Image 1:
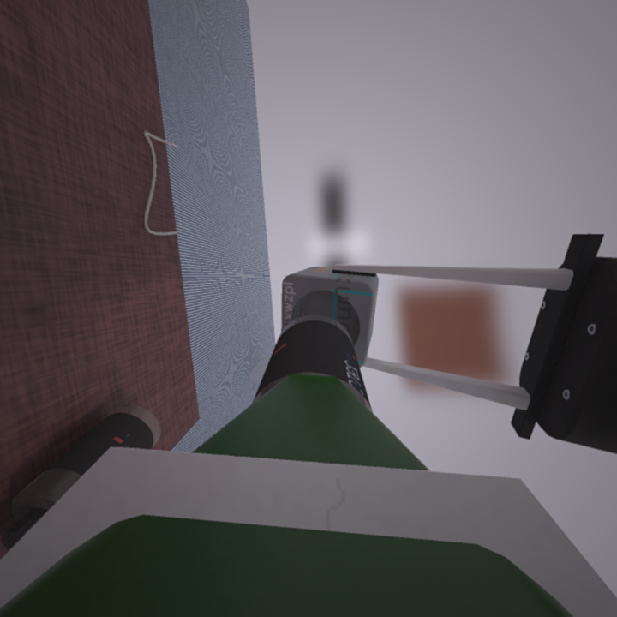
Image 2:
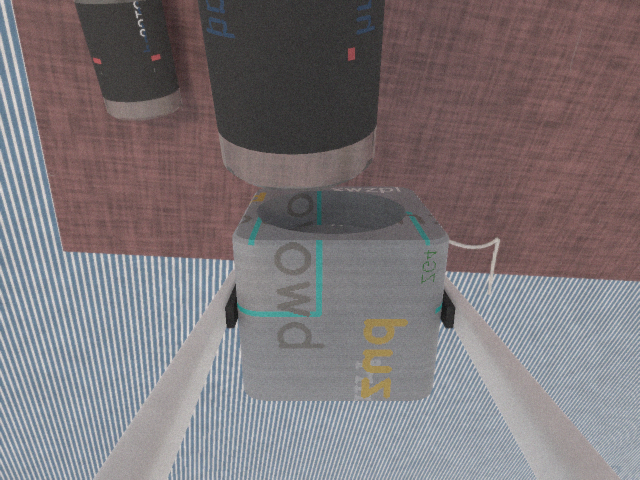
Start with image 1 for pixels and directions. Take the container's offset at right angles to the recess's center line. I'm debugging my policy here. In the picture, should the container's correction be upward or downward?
Upward

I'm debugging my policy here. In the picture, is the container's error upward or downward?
Downward

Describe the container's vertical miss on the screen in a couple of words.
Too far down

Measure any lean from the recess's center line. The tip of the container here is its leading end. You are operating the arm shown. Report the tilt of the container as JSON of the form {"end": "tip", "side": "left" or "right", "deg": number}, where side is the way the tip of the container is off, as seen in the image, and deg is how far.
{"end": "tip", "side": "left", "deg": 16}

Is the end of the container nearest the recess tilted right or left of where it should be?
left

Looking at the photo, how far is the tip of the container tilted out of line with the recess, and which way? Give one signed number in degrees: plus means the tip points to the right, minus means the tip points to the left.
-16°

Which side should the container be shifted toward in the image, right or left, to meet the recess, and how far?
Right, 1 mm
